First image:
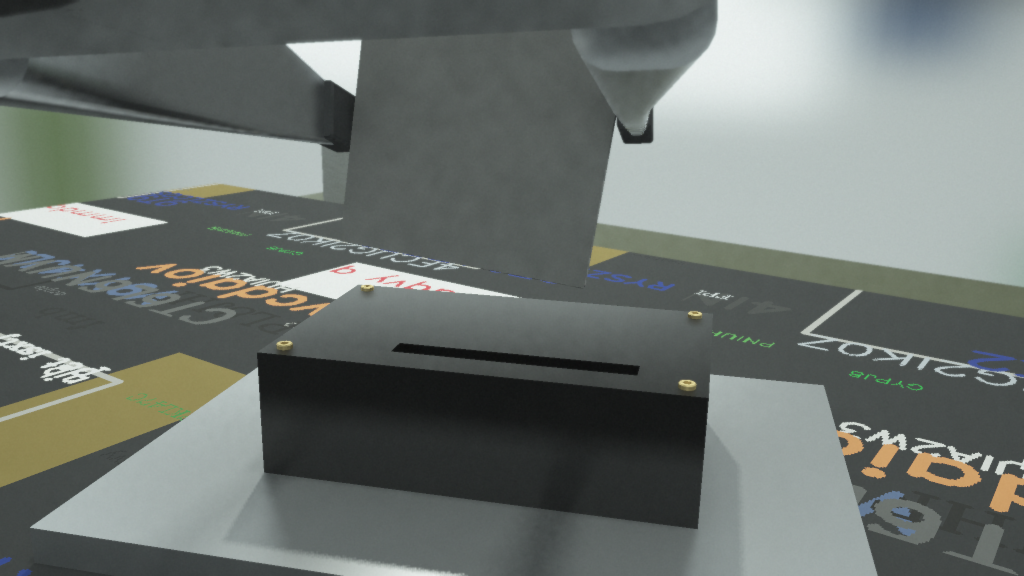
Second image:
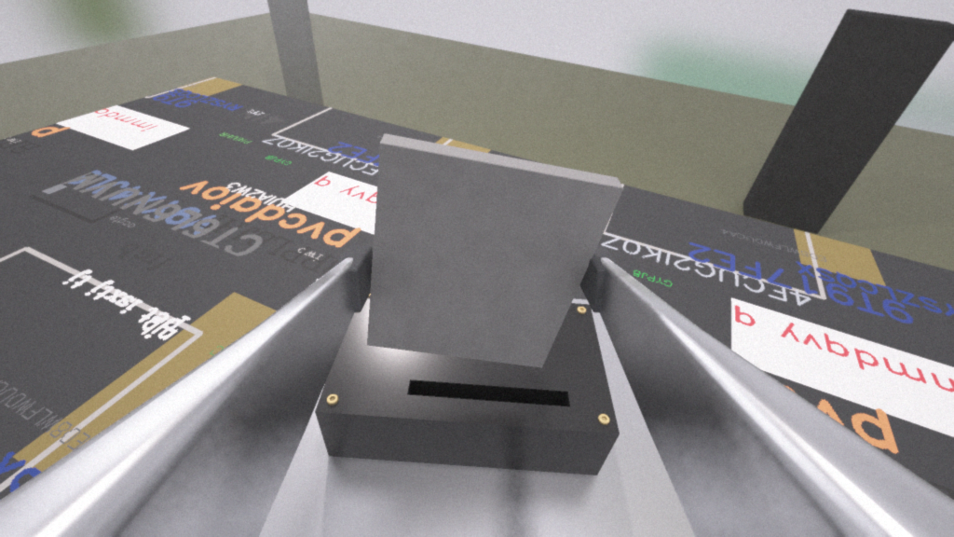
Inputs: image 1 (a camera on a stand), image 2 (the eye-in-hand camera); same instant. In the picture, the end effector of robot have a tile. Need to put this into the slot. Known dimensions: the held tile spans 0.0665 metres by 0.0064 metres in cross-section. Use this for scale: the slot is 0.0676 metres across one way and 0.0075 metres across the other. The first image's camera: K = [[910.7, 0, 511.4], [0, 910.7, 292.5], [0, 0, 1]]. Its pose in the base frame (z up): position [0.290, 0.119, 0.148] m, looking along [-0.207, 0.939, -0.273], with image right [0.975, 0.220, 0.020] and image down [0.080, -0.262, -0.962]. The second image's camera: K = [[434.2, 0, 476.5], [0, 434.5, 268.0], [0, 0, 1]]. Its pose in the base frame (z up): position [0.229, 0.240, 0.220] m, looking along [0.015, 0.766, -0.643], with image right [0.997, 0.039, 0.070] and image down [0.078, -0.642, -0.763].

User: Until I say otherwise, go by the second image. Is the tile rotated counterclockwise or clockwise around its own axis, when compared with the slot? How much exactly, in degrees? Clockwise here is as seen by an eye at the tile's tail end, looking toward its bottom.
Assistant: Counterclockwise, 2°
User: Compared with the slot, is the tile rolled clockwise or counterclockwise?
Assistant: Counterclockwise
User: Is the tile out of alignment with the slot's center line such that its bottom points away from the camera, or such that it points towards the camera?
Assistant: Towards
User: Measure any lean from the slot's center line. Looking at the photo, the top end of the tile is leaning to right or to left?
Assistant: right
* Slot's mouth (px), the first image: [513, 358]
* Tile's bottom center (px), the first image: [462, 262]
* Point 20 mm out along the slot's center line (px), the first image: [515, 287]
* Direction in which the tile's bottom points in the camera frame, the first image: [-0.15, 0.95, 0.26]
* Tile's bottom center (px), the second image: [456, 350]
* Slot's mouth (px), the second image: [489, 393]
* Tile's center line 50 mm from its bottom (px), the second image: [483, 245]
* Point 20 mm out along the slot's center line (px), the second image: [493, 363]
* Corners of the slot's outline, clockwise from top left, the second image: [409, 379], [568, 391], [570, 406], [407, 394]
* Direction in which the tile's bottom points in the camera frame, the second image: [-0.20, 0.77, 0.61]
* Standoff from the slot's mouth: 25.7 mm
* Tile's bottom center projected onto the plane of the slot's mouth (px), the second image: [454, 389]
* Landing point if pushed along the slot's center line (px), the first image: [461, 353]
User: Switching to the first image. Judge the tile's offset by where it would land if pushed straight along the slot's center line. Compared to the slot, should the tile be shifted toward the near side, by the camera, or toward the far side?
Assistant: Toward the near side, 3.8 mm.
